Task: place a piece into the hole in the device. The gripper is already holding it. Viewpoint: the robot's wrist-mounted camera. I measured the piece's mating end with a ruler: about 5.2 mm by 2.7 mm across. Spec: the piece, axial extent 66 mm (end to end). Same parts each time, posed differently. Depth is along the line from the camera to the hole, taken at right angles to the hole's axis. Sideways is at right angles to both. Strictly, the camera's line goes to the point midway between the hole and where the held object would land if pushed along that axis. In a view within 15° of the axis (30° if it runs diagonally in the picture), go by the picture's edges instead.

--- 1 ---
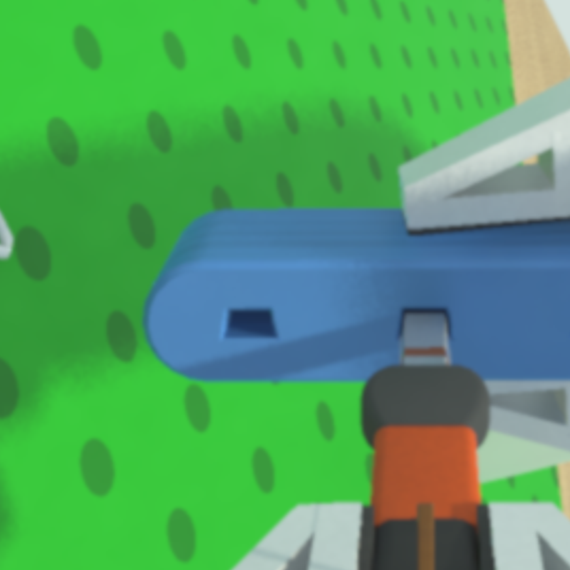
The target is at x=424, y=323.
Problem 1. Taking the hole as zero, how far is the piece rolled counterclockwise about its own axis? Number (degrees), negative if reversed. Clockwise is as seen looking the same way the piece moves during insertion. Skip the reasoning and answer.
0
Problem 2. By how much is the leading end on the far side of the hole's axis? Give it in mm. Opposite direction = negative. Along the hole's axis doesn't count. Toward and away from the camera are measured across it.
0.0
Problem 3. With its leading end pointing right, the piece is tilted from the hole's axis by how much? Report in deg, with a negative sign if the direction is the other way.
0
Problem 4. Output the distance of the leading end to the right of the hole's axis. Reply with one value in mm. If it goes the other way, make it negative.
0.0
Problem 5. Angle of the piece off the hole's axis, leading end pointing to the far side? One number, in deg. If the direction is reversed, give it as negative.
0

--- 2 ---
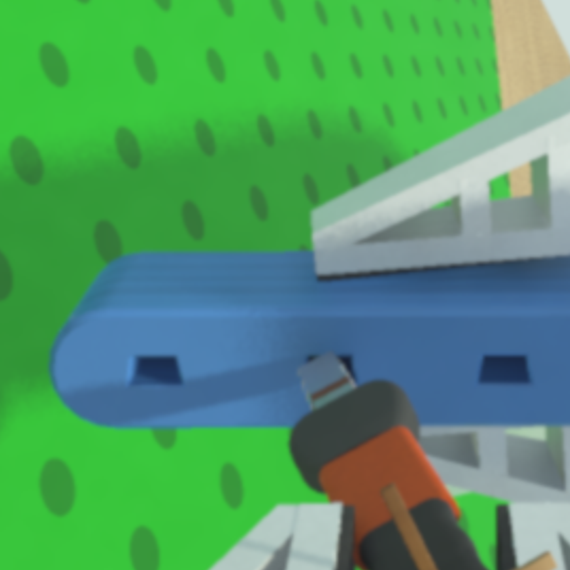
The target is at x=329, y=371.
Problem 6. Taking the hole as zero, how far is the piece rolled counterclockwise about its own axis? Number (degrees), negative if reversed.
23
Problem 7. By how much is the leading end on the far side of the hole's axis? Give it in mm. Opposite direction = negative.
-0.4
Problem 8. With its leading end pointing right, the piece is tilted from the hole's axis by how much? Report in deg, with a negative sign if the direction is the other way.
-13
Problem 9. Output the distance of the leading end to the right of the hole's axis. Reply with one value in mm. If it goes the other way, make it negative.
-1.1
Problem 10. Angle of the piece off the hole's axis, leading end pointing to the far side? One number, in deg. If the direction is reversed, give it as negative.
10

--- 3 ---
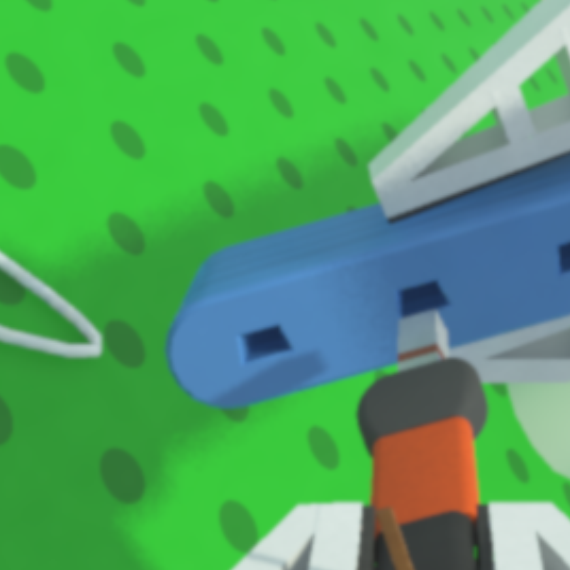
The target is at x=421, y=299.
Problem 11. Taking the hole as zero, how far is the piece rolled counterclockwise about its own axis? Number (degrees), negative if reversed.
0
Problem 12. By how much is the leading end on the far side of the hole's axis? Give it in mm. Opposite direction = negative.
-0.3
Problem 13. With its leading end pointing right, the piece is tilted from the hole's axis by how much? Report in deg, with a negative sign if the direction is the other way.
0
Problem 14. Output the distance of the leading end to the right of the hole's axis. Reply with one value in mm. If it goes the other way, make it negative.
-0.1
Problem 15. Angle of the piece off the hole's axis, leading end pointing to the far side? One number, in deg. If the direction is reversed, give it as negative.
0

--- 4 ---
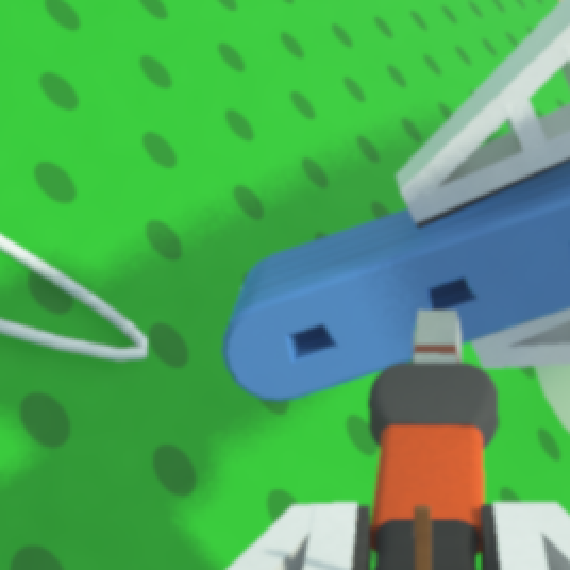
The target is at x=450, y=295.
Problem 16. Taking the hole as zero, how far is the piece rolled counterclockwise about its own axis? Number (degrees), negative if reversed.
-19
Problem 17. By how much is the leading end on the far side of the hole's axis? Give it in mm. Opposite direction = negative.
-6.6
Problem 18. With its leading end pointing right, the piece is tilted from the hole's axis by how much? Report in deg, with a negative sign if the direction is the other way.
2
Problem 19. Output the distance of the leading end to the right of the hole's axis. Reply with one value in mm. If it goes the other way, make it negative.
-1.6
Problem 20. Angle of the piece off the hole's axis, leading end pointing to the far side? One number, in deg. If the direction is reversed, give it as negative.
0

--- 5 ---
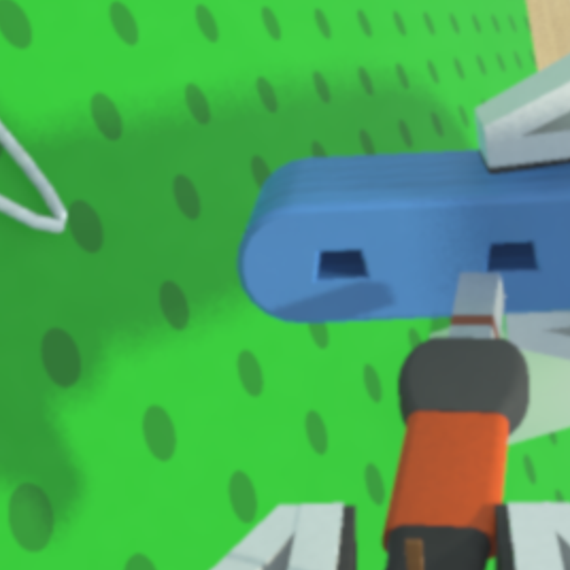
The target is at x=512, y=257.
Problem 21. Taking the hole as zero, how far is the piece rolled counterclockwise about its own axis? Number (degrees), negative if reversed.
0
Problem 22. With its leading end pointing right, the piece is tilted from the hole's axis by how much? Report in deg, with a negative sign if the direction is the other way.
8
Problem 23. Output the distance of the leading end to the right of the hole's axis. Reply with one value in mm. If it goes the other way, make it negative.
-3.8
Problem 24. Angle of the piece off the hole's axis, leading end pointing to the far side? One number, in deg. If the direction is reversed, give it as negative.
-5

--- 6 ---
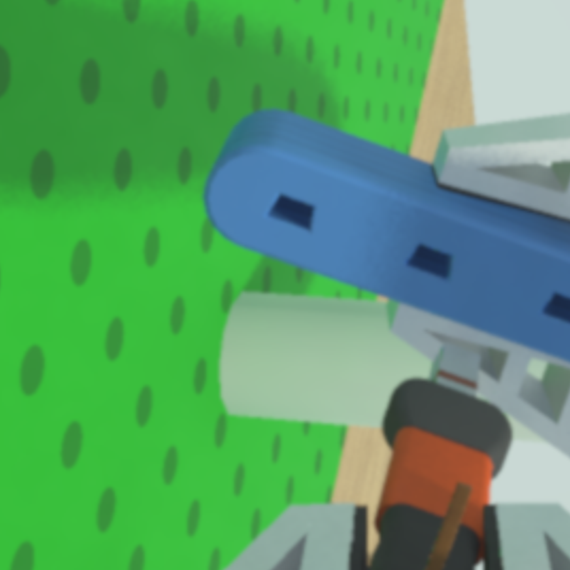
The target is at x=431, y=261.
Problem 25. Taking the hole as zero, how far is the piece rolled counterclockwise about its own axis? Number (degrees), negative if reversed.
2
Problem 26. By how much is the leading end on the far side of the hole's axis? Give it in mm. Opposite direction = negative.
0.5
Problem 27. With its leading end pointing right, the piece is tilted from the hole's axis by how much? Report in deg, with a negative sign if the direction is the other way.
5
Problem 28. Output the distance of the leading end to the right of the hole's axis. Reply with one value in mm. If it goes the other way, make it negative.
2.7
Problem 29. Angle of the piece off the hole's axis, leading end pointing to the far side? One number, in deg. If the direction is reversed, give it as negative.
8

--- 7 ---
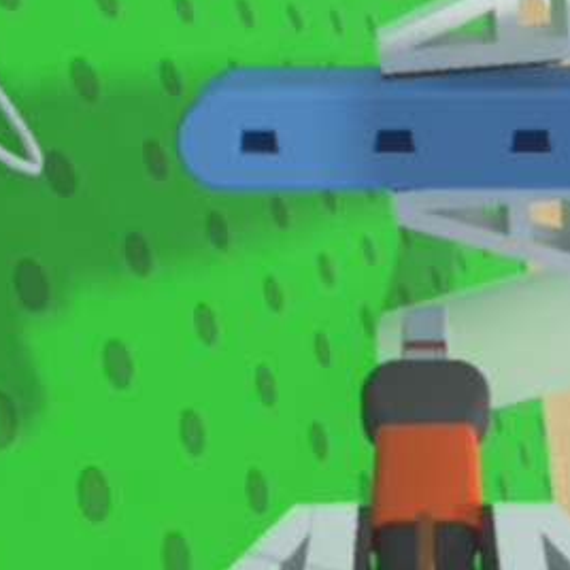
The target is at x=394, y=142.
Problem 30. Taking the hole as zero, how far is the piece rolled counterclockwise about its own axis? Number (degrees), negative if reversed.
0
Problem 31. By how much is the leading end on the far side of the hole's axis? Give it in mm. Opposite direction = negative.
7.7
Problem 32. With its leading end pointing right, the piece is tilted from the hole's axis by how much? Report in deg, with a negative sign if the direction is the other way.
0
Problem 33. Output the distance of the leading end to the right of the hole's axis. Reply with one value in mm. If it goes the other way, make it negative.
4.6
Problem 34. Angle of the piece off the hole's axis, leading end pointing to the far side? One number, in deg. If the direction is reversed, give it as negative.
-1

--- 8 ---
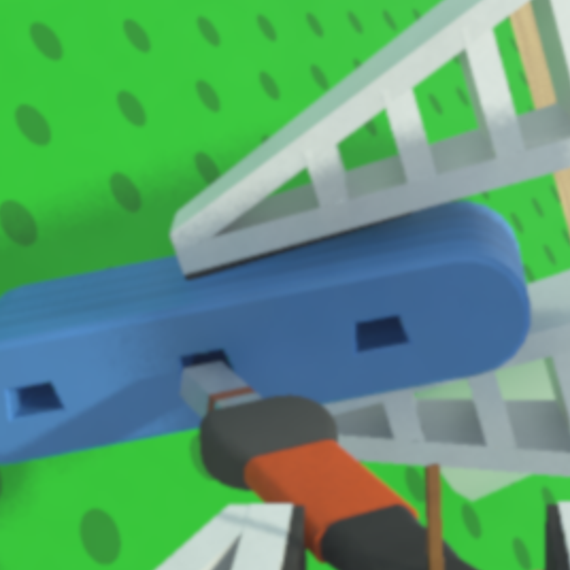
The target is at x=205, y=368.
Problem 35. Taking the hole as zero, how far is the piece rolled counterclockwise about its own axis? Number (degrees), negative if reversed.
-11
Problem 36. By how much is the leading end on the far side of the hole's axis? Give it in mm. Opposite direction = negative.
0.0
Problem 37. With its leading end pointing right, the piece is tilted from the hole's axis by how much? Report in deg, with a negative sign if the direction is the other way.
-24
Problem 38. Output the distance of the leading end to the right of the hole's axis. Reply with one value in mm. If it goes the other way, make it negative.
0.0
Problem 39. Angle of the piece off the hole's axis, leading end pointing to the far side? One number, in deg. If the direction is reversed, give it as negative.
17
